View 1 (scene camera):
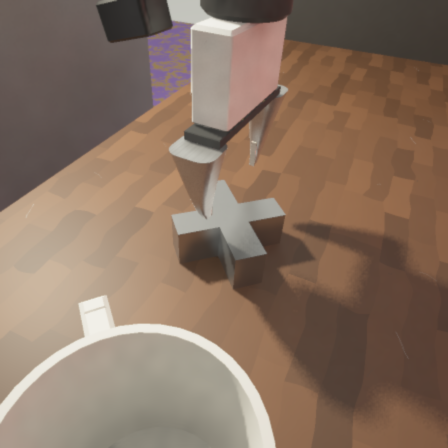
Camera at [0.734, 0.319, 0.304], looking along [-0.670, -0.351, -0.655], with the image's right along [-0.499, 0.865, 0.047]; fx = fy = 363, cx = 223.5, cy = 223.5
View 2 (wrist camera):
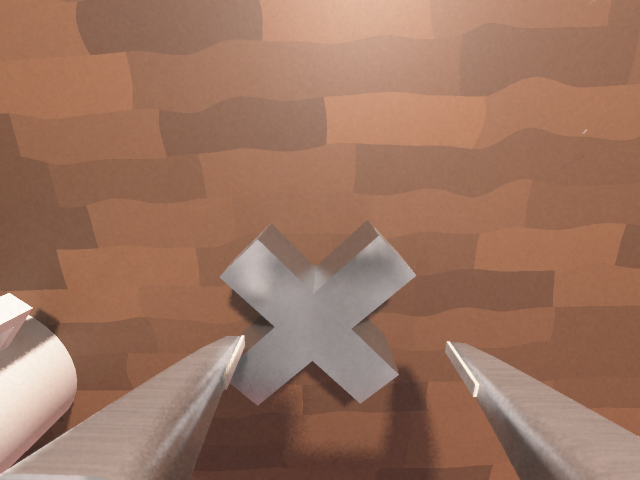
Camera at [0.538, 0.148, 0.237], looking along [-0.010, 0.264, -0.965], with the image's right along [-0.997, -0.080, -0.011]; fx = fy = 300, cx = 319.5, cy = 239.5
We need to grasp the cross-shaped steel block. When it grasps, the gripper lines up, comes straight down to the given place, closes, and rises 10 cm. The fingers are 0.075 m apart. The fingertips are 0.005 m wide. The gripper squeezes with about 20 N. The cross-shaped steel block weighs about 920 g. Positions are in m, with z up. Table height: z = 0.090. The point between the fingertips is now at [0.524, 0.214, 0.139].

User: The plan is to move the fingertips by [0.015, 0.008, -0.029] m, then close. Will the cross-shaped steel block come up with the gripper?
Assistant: Yes.

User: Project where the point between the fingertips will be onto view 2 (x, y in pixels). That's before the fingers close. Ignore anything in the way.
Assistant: [308, 318]
